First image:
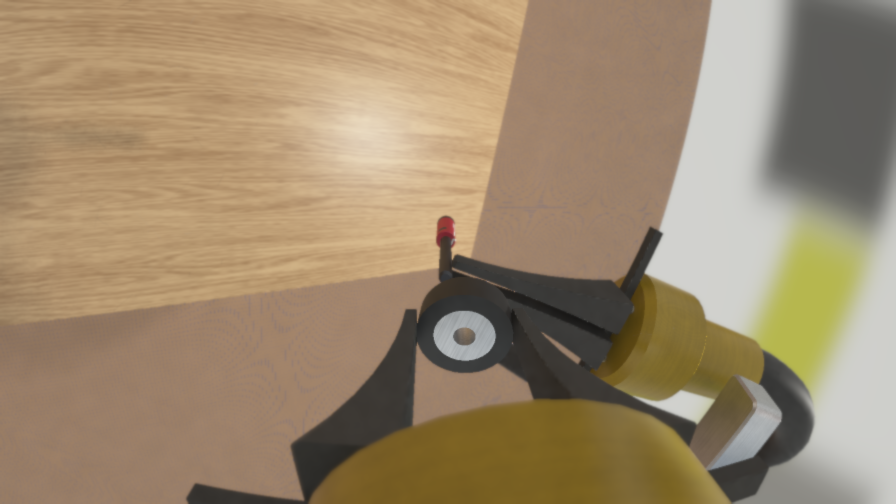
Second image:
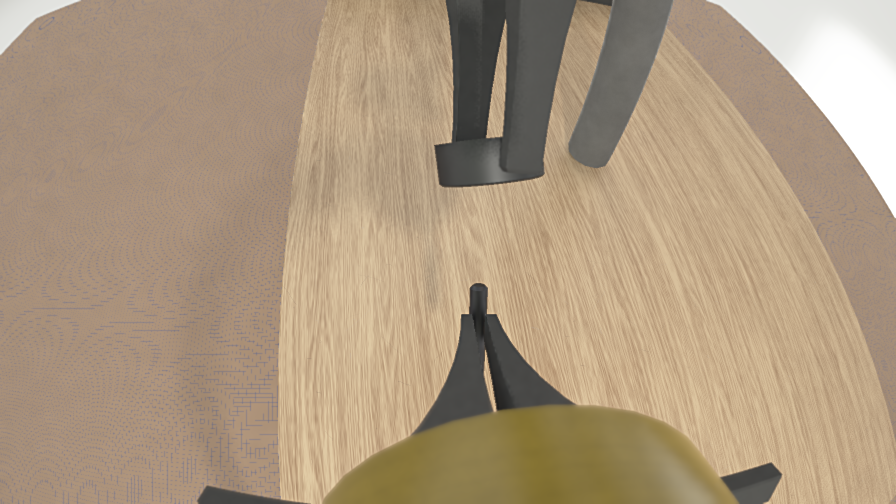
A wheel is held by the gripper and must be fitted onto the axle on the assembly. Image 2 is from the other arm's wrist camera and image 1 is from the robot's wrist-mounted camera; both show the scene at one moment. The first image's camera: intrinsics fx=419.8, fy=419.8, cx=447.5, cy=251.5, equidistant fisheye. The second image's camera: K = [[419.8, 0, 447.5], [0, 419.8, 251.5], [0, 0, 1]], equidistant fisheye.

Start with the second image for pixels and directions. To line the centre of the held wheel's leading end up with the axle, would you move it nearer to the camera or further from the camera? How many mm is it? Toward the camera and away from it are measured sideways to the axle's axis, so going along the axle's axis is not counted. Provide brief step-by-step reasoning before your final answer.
The second image: leading end at (492, 180), axle at (479, 284)
The first image: leading end at (465, 315), axle at (445, 278)
Let g be the gap along the axis, d the offset away from the second image's camera, and s the offset to the right in the second image
s ≈ 3.8 mm
In the second image it looks 37.0 mm out along the axis: 0.94 g + 0.33 d = 37.0
In the first image it looks 8.5 mm across the axis (right is positive): -0.9 d + 0.44 s = 8.5
Solving: g = 42.0 mm, d = -7.6 mm
Final answer: further, 7.6 mm
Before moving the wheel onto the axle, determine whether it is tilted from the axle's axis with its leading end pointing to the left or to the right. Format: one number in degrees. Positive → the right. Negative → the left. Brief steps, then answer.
Leading end at (492, 180)
10 mm back along its center line: (488, 152)
If it were straight, that would be at (492, 152)
The difference has a component of 3.8 px to the left
At about 2.84 px/mm, that's 3.8 / 2.84 = 1.3 mm
Its tail end leans asin(1.3 / 10) = 7° that way, so its leading end points to the right
Final answer: 7
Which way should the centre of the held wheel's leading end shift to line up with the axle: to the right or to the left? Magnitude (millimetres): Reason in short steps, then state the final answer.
Leading end at (492, 180), axle at (479, 284)
Gap along the axis ≈ 41.9 mm
Pushed straight on, it lands at (488, 292)
Its miss has a component of 9.7 px to the right
Scale that way ≈ 2.59 px/mm
Offset = 9.7 / 2.59 = 3.7 mm
Final answer: left, 3.7 mm
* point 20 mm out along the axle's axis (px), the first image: (445, 294)
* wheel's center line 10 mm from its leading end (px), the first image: (464, 329)
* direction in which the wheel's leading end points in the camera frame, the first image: [0.06, -0.42, 0.91]
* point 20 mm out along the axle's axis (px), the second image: (480, 235)
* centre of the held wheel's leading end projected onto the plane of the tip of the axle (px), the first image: (462, 278)
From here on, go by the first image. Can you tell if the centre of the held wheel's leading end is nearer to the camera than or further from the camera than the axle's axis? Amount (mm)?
further, 0.4 mm
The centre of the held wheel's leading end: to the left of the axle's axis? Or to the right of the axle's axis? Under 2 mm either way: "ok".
right
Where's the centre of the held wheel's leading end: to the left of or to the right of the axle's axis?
right
